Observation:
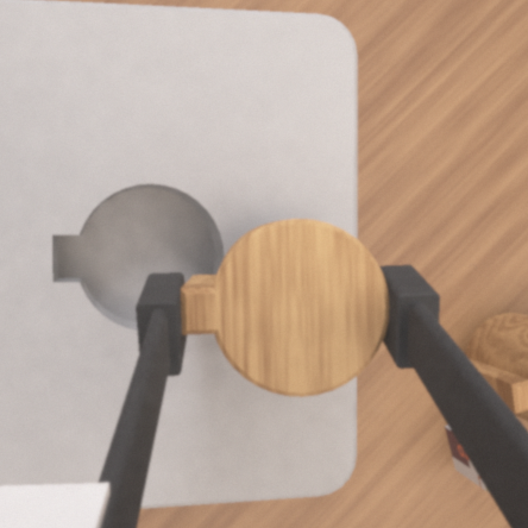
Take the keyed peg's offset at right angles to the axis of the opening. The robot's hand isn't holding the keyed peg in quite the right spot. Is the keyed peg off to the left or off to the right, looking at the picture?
It's off to the right.

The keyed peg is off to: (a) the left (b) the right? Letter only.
b

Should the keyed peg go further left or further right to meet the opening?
left

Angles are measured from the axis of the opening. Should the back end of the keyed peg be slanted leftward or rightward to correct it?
It should be slanted rightward.

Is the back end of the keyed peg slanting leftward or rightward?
It slants leftward.

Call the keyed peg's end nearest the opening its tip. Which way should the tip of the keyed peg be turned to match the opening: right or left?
Left

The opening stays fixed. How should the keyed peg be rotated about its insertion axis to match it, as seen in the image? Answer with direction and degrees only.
clockwise 2 degrees

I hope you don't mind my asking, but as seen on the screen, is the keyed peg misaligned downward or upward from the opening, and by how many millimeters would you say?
Downward, 9.4 mm

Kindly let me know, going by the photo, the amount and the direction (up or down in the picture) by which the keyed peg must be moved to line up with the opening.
Up, 9.4 mm

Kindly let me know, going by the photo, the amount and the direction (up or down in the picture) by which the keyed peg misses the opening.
Down, 9.4 mm
